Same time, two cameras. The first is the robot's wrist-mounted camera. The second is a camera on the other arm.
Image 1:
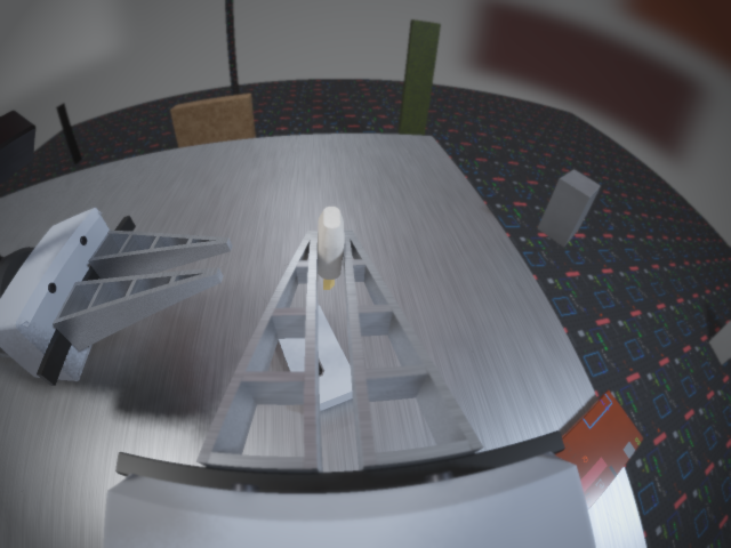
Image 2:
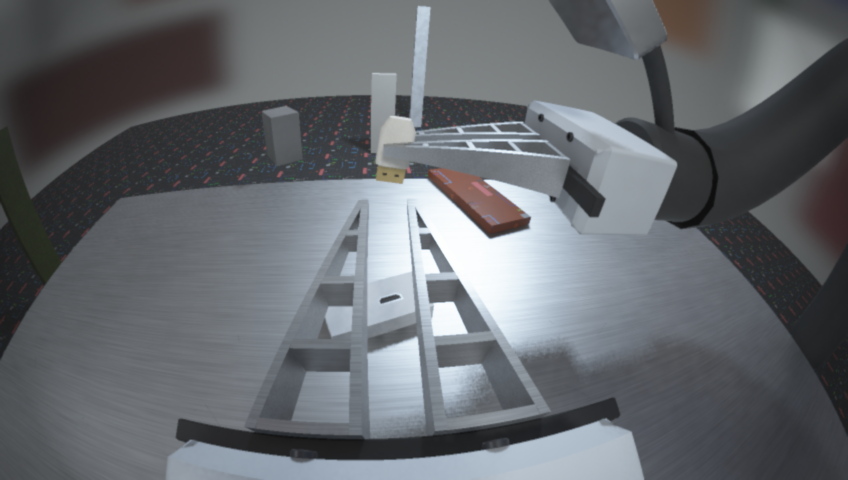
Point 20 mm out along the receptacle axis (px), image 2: [389, 275]
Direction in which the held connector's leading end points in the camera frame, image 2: [-0.20, 0.82, 0.54]
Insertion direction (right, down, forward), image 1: [-0.06, 0.69, 0.72]
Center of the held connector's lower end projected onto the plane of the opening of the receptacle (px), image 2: [388, 287]

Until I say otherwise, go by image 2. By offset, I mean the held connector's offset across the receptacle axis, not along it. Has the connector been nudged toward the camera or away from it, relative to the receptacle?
Away from it

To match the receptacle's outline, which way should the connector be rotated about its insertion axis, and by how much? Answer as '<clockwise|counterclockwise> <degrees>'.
counterclockwise 21

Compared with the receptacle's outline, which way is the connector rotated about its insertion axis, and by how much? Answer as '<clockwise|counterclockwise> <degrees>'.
clockwise 21
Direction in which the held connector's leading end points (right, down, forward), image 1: [-0.12, 0.59, 0.80]
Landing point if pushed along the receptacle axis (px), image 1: [332, 363]
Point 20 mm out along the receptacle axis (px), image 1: [313, 348]
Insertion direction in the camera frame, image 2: [-0.07, 0.80, 0.60]
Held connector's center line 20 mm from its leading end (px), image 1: [330, 243]
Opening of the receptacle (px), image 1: [316, 365]

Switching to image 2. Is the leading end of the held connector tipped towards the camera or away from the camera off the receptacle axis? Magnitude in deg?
3 deg towards
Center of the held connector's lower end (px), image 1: [328, 276]
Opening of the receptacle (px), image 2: [389, 298]

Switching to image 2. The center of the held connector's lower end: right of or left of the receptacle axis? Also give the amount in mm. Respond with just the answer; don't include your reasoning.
0.8 mm left

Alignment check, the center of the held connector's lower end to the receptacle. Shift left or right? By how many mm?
0.8 mm right
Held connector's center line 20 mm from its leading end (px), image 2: [395, 144]
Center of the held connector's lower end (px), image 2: [389, 180]

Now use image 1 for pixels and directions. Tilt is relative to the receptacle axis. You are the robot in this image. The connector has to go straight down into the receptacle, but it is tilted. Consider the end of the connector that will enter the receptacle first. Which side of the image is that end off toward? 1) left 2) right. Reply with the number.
1

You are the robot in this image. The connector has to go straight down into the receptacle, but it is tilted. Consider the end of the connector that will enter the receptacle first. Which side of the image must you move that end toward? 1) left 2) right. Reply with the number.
2
